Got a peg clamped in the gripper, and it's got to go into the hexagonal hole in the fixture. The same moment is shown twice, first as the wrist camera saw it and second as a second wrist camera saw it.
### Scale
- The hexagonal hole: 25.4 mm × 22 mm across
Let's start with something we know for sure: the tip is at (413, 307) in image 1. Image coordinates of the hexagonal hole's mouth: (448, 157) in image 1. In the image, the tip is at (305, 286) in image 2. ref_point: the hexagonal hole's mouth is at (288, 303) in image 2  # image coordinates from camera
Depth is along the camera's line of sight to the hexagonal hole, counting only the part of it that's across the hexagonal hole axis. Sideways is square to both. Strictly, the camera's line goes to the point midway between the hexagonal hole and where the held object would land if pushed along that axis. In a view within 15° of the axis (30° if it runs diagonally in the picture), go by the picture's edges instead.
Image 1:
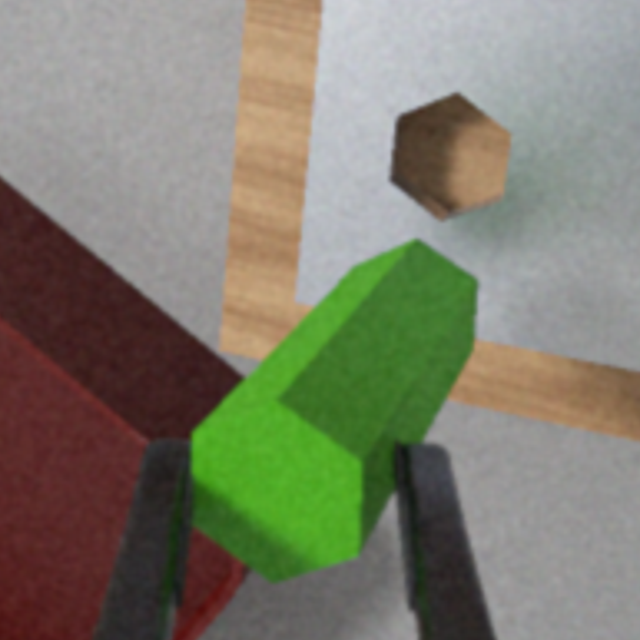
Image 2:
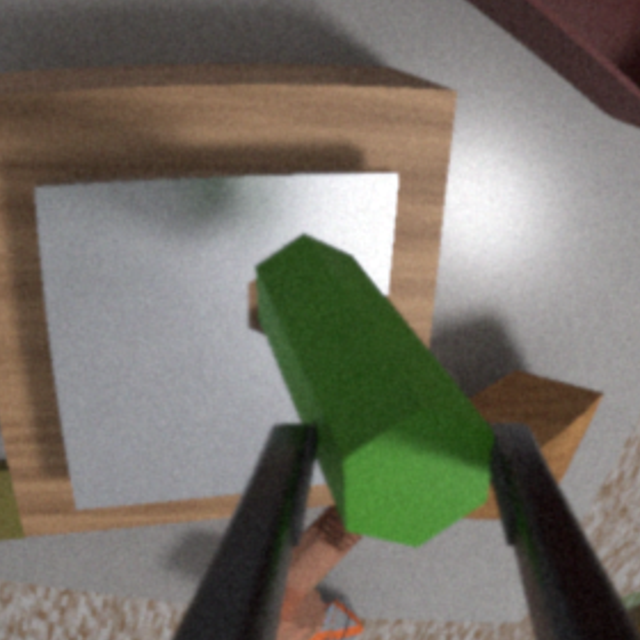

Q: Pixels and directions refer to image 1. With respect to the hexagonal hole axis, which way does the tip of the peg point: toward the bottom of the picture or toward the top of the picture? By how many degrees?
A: 0°
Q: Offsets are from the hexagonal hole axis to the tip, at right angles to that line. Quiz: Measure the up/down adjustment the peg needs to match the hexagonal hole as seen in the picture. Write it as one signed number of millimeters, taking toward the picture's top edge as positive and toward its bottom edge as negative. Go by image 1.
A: +18.4 mm
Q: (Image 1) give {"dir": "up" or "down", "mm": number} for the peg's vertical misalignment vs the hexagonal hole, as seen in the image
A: {"dir": "down", "mm": 18.4}
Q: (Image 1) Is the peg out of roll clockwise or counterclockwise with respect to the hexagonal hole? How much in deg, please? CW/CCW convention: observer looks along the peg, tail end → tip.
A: counterclockwise, 4°
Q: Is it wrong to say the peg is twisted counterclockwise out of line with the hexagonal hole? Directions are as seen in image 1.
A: No
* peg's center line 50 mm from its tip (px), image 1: (326, 424)
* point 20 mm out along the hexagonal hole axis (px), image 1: (424, 182)
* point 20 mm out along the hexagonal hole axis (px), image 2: (305, 335)
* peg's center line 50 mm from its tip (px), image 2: (374, 404)
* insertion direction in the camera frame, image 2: [-0.31, -0.46, 0.83]
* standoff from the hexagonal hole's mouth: 32.9 mm
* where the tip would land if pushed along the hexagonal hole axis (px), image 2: (277, 238)
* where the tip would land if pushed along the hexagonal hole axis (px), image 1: (454, 252)
